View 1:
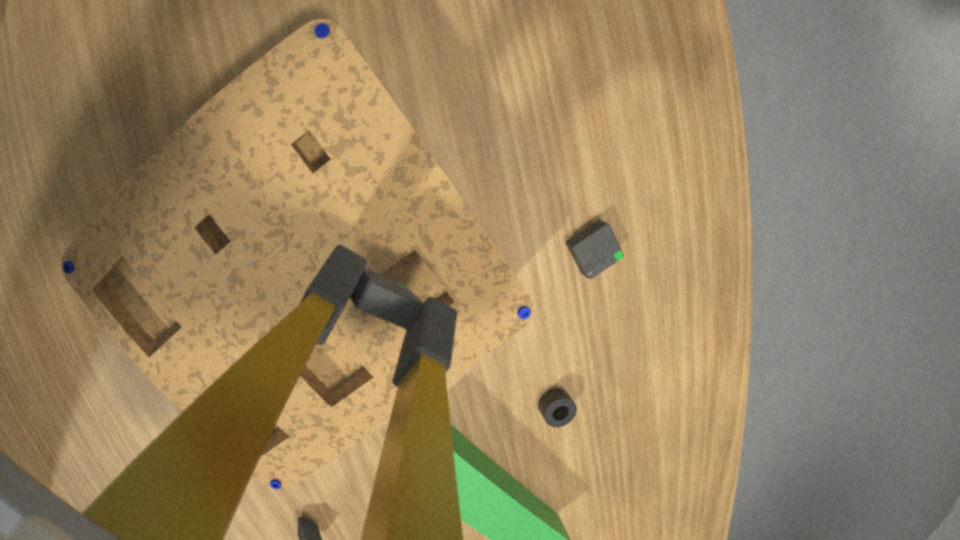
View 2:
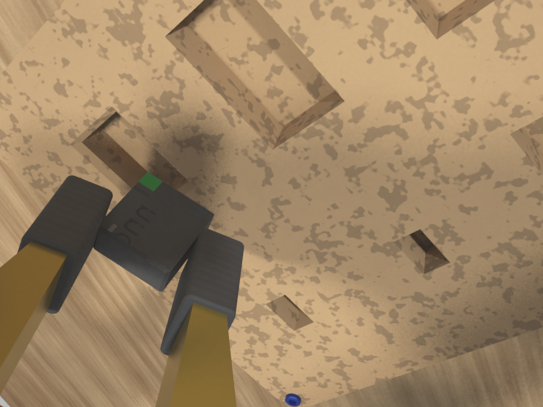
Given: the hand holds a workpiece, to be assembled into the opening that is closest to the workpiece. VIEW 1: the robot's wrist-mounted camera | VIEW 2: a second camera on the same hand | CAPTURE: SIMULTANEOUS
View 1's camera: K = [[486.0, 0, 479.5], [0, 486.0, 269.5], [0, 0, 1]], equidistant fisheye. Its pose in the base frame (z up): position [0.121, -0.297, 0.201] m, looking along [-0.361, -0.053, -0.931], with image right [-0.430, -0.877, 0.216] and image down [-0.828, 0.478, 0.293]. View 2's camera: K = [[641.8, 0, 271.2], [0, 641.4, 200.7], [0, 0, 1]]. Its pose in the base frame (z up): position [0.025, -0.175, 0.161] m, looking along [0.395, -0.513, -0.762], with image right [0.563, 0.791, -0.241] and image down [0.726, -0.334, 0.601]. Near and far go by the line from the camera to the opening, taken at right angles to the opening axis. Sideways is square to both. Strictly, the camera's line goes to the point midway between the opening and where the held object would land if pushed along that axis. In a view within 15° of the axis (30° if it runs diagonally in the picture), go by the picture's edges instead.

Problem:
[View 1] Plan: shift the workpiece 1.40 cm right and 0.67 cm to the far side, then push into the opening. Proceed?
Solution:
Not yet. Tilt the workpiece's tail end 12° left, pivoting on its leading end. Twist it 24° clockwise, as seen from its tail end. Then make that move, and slide it straight in.
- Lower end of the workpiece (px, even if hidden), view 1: (376, 287)
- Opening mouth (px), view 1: (418, 290)
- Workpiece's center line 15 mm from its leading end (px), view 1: (386, 301)
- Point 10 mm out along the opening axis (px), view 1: (420, 300)
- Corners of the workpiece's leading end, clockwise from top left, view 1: (358, 266), (403, 287), (392, 308), (347, 288)
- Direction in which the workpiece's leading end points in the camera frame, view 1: [-0.41, -0.23, 0.88]
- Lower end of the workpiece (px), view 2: (178, 202)
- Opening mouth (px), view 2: (132, 165)
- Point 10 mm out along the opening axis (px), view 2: (115, 188)
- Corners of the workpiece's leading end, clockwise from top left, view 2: (151, 173), (212, 212), (204, 231), (145, 193)
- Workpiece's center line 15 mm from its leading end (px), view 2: (143, 243)
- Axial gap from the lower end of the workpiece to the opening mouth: 0.85 cm
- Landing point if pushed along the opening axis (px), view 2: (190, 182)
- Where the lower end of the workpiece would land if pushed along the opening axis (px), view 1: (375, 279)
